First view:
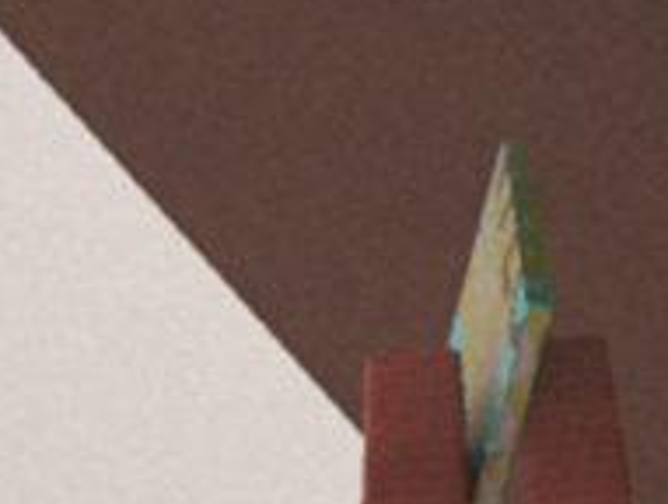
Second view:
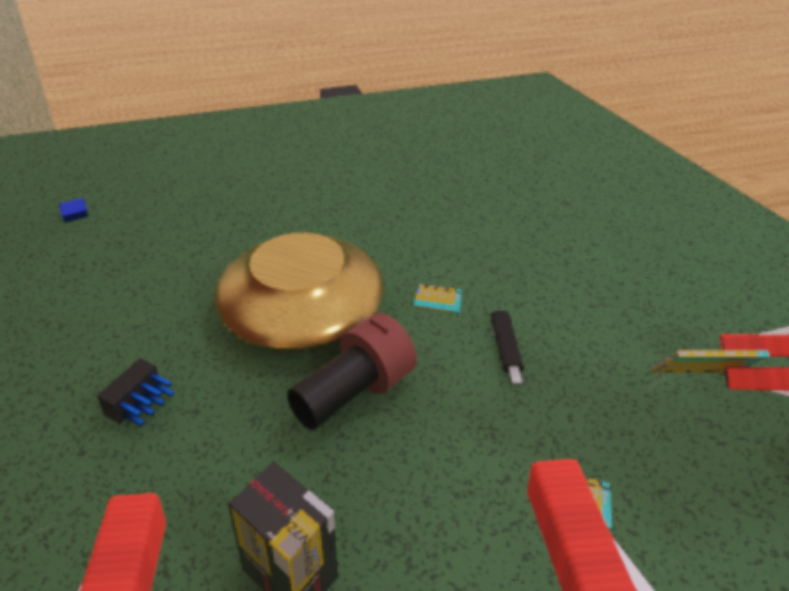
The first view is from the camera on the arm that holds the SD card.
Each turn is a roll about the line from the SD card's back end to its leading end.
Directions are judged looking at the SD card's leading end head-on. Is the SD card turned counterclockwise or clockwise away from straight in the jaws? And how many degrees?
Counterclockwise, 18°
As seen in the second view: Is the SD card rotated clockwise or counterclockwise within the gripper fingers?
Counterclockwise
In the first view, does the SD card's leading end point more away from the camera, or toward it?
Away
